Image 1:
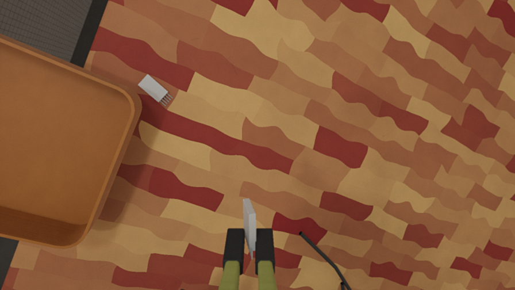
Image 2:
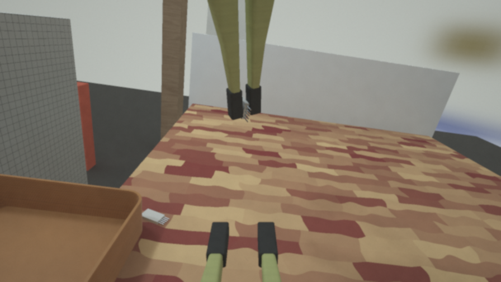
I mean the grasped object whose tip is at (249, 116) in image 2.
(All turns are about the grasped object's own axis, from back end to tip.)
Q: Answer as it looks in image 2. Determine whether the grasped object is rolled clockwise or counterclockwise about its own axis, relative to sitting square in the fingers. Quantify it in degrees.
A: Clockwise, 15°

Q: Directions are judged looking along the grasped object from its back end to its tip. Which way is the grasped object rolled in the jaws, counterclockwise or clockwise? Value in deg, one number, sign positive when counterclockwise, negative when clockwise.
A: 15

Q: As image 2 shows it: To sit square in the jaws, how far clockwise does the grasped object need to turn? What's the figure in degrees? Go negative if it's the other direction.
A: -15

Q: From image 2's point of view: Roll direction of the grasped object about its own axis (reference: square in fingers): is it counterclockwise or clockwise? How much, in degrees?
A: Clockwise, 15°
